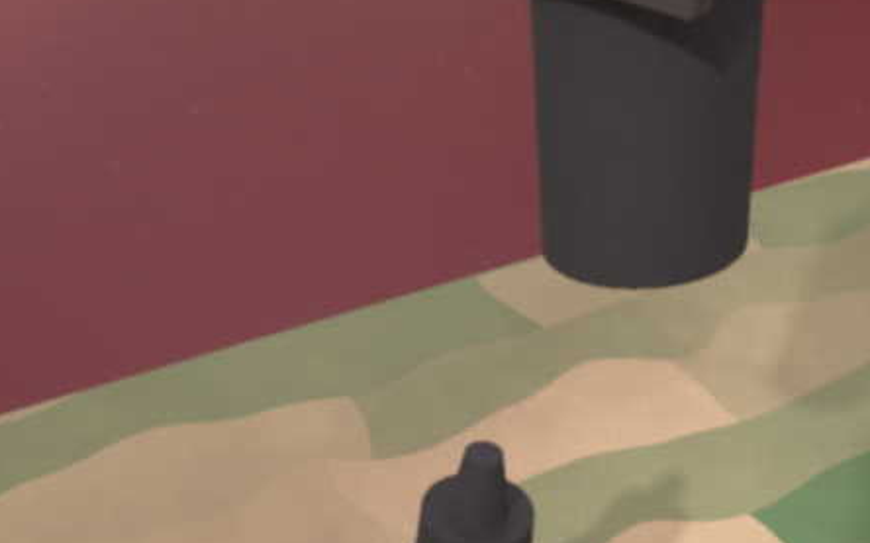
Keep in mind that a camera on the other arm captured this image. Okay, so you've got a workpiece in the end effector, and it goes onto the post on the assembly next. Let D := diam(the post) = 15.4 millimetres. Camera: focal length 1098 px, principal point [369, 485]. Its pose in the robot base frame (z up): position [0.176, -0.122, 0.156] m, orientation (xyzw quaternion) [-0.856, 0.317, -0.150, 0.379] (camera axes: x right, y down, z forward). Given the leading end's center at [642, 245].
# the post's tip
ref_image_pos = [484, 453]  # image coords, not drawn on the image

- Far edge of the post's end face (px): [486, 440]
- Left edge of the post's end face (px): [464, 450]
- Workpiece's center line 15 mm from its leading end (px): [644, 86]
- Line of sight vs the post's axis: 50 deg
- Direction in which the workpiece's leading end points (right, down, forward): [0.13, 0.81, 0.58]
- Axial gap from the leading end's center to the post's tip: 30 mm
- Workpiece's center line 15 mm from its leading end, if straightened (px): [674, 91]
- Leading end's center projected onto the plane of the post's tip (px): [594, 477]

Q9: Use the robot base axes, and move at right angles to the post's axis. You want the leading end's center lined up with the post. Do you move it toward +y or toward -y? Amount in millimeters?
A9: 11 mm +y

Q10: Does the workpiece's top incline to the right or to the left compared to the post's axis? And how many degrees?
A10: 10 deg left

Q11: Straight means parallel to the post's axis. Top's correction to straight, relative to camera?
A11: 4° toward the camera.

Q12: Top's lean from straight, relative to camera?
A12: 4° away from the camera.

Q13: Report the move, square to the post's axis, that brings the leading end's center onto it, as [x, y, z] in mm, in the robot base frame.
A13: [-6.6, 11.1, 0.0]

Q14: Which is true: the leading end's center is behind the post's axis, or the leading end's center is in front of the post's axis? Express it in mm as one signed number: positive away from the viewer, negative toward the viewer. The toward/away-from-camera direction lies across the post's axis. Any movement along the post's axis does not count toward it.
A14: -1

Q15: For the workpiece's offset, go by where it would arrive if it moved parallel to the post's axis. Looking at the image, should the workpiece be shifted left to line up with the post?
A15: Yes

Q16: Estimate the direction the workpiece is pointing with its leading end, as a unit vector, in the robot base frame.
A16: [0.04, -0.18, -0.98]
